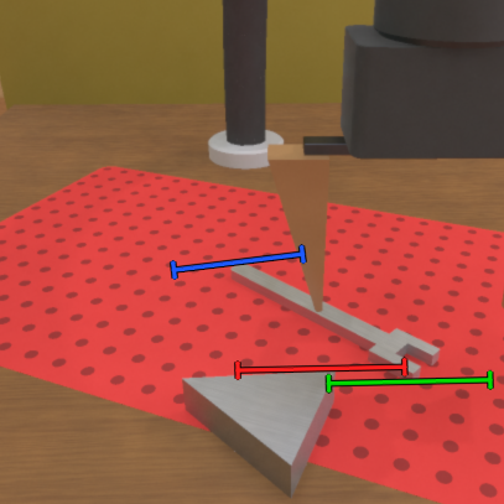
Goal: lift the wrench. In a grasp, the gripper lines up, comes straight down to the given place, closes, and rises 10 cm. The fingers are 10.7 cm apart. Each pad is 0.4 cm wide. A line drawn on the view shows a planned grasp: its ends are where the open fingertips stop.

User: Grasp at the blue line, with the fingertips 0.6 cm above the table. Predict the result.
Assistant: The fingers miss it, and close on air.
